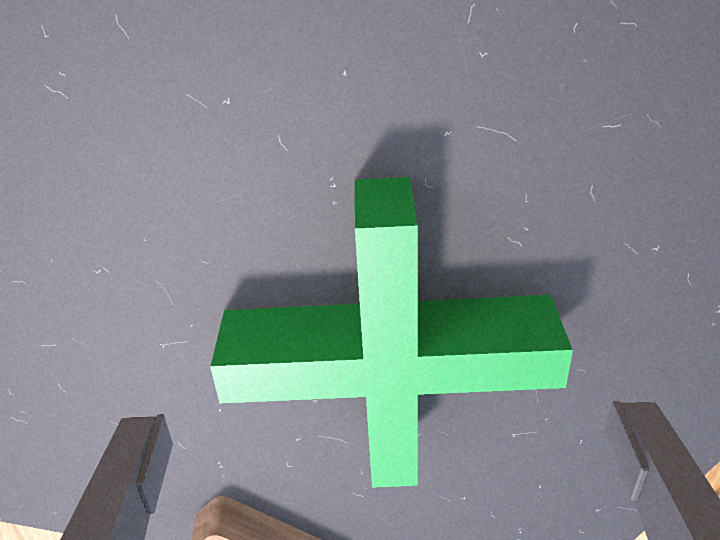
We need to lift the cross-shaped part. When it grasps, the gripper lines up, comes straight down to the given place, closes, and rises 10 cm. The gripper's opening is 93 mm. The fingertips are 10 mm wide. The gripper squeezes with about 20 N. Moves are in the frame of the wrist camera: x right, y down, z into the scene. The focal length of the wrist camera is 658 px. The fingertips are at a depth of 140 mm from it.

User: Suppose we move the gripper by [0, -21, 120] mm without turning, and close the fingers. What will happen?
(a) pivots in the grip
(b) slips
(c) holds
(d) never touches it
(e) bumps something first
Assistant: c

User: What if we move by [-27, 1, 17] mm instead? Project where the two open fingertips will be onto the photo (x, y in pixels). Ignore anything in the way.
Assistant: [76, 415] and [467, 403]

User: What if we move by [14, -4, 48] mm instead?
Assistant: [268, 373] and [594, 364]

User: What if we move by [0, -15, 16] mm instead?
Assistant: [188, 348] and [582, 336]

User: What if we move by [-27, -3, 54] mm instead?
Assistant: [129, 375] and [445, 366]
